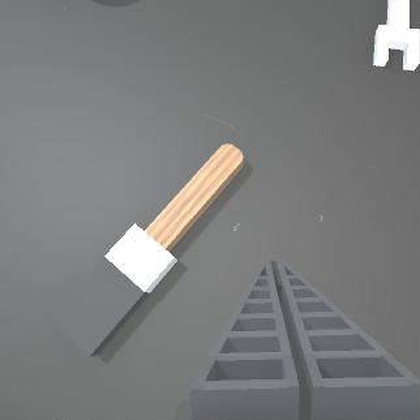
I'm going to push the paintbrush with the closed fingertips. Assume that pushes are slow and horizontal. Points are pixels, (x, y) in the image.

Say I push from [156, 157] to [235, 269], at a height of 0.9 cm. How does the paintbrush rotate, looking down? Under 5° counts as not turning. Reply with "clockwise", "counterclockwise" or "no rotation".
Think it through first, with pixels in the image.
In the image, it goes mostly down.
The center of mass is at [152, 246].
The push's line passes right of the center of mass.
Pushing down, right of the center of mass, turns it clockwise.
Answer: clockwise
